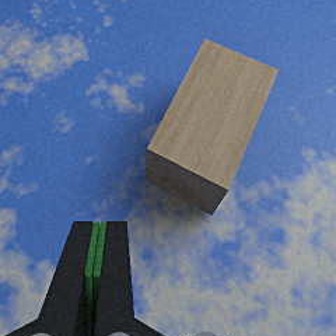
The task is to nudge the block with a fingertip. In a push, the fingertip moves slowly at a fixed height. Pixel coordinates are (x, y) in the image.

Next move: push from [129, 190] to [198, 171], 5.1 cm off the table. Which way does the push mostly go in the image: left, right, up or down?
right

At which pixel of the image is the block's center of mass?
[208, 128]

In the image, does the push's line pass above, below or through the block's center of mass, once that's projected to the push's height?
Below it

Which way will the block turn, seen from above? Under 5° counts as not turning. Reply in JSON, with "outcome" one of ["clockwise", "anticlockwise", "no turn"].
{"outcome": "anticlockwise"}
